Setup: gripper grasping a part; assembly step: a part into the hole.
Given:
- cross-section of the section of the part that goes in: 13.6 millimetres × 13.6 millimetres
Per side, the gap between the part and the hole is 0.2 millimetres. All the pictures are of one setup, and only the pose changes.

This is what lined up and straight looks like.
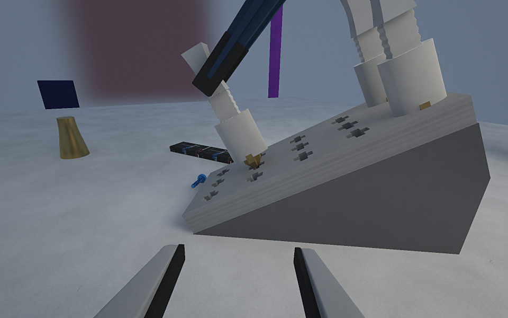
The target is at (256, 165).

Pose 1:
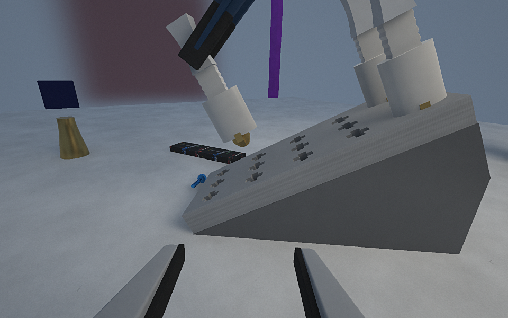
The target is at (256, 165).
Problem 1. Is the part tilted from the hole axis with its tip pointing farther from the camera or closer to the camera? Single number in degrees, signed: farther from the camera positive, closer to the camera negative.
0
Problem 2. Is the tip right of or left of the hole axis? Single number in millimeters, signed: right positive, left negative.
0.0
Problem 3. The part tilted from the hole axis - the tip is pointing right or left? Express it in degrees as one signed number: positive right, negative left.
0
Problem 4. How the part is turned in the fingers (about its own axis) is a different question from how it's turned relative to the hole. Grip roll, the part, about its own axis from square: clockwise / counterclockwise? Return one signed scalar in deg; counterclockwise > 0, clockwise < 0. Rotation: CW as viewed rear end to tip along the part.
-6

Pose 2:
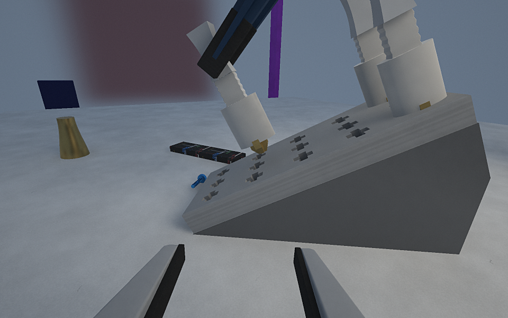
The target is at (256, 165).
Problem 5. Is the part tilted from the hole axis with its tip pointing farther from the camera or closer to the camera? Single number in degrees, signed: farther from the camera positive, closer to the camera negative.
0
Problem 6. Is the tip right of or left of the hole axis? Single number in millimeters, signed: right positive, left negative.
9.8
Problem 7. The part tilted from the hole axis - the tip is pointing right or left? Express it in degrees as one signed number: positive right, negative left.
0
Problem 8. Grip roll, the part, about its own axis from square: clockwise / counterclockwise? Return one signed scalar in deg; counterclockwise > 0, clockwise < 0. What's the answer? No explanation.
0
